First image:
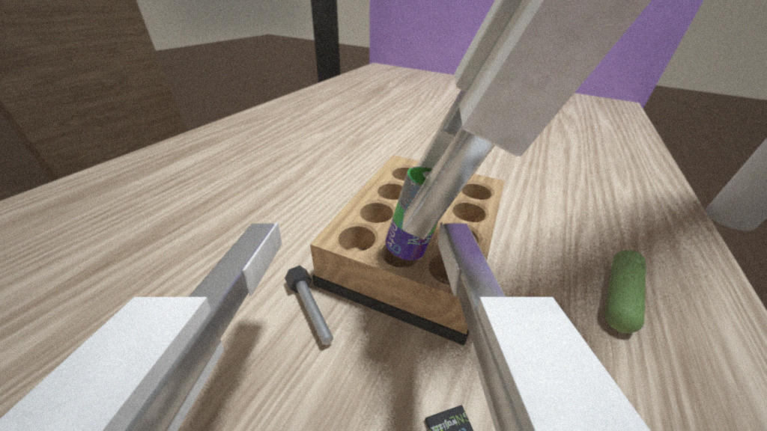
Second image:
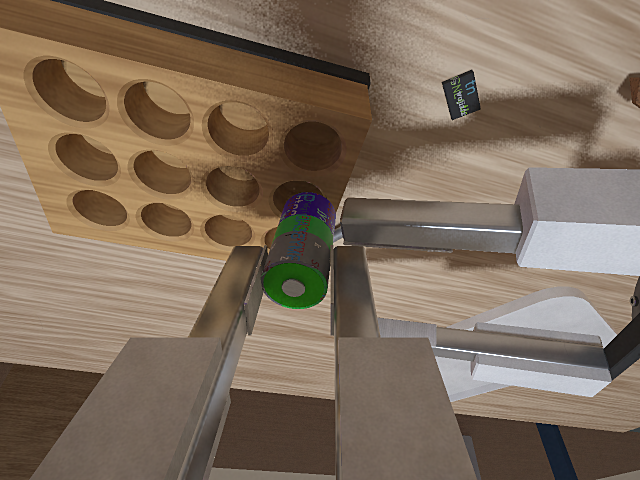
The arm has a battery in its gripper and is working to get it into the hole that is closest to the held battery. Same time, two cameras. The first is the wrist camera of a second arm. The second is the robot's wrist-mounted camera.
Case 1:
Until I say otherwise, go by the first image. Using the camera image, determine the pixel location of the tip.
(405, 245)
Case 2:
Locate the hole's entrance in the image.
(401, 250)
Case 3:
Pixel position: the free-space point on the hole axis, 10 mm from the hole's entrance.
(402, 239)
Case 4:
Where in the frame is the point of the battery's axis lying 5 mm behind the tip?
(407, 239)
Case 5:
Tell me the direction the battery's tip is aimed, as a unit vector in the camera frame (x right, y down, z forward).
[-0.24, 0.79, 0.56]
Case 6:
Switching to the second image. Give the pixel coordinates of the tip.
(309, 214)
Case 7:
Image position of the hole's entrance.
(298, 203)
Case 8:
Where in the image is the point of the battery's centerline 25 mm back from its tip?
(302, 246)
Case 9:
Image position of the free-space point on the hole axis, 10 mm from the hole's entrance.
(297, 216)
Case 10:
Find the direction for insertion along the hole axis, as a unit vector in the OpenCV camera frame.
[0.00, -0.74, 0.68]
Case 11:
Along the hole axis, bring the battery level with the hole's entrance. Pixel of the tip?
(310, 199)
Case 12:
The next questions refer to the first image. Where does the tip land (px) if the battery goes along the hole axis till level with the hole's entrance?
(403, 258)
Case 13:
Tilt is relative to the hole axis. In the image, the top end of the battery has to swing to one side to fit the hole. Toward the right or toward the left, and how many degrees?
Toward the left, 11°
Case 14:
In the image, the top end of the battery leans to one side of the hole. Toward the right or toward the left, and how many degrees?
Toward the right, 11°
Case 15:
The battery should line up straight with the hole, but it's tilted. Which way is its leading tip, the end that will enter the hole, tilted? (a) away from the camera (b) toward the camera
b
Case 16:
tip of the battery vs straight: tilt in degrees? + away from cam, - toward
-4°
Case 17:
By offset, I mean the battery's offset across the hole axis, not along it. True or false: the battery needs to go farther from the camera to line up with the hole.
True
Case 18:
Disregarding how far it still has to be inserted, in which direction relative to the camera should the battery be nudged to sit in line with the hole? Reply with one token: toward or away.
away
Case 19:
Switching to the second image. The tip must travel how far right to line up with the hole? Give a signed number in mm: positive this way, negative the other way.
-6
